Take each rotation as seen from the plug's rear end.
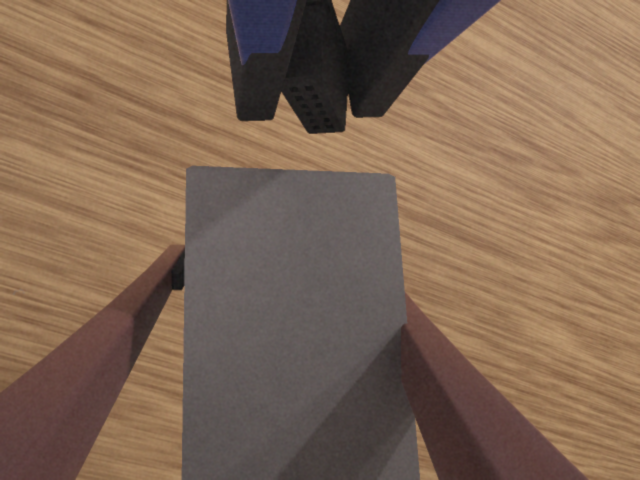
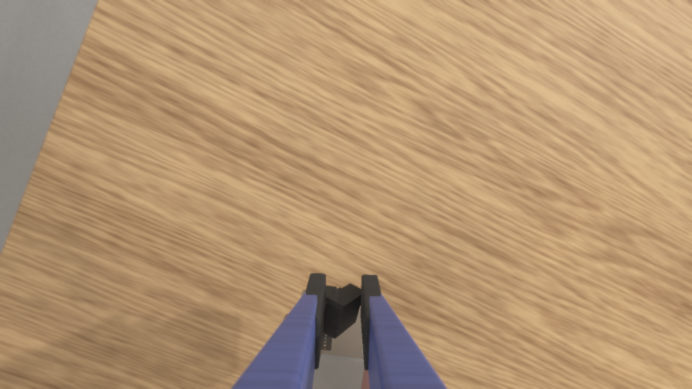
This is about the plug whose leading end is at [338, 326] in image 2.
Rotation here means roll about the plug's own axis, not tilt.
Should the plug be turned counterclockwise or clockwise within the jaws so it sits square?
counterclockwise

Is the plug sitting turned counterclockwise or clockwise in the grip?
clockwise
